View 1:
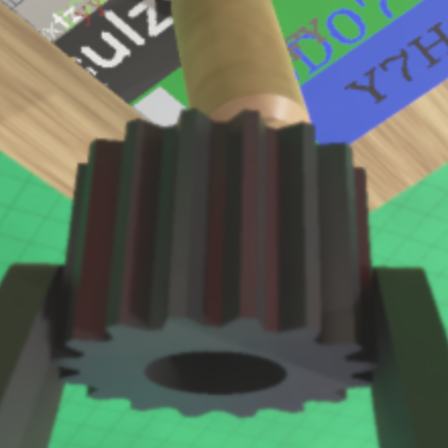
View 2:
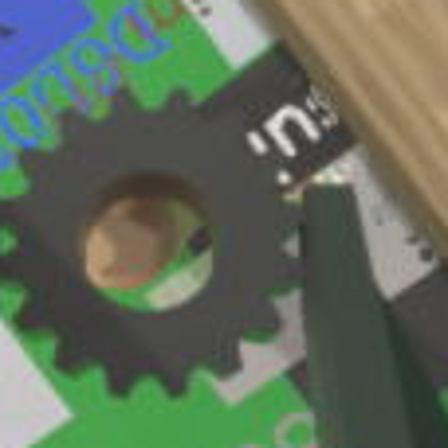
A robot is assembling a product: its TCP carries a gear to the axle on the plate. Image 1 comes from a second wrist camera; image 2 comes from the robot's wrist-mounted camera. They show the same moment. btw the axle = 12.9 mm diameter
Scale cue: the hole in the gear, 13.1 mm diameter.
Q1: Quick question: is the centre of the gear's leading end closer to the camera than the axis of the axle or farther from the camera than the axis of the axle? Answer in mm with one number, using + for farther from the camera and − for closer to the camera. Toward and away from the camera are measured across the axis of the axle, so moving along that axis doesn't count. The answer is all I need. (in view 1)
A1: -2.0
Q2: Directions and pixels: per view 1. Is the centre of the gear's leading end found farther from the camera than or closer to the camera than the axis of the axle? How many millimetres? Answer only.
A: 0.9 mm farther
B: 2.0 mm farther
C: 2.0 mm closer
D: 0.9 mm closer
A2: C
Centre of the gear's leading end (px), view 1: (222, 182)
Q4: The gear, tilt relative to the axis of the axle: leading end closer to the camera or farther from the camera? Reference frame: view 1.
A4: Closer
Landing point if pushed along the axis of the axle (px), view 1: (214, 146)
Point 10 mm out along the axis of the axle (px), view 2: (95, 254)
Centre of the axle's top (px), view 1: (257, 149)
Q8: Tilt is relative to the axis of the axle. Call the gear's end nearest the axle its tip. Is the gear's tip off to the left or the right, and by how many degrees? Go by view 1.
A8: The right, 13°
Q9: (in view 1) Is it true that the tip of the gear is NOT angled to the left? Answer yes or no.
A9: yes
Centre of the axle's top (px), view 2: (115, 234)
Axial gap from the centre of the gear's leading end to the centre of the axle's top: 5.4 mm
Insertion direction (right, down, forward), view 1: [-0.18, -0.57, 0.80]
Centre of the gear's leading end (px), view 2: (149, 258)
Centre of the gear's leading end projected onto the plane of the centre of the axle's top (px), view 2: (158, 247)
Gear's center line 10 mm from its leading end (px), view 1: (219, 275)
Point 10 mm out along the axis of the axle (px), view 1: (274, 217)
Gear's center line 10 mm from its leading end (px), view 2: (149, 249)
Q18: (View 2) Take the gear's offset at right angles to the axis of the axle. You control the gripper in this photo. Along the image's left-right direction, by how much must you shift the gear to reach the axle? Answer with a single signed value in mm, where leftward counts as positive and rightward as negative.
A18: +4.7 mm
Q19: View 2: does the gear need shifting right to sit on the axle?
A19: no
